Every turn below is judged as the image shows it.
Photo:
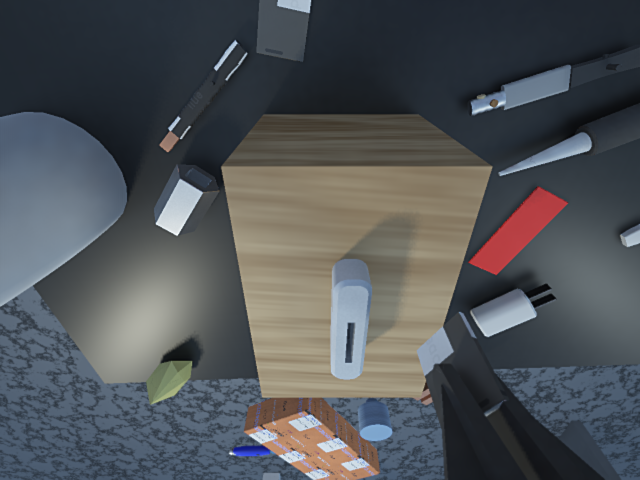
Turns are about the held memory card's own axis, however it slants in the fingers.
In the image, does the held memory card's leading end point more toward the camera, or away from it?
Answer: Away
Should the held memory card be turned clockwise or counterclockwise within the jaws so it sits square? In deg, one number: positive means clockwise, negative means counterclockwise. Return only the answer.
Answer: -28.3
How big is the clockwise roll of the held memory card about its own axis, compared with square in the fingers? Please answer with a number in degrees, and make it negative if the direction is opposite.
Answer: 28.3
